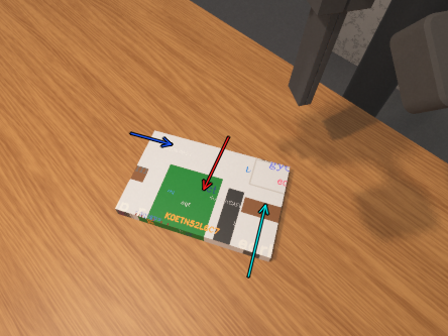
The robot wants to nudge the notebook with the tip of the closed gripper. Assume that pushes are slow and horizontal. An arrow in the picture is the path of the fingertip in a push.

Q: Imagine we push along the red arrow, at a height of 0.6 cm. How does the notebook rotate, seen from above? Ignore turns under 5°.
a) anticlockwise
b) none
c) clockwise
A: b
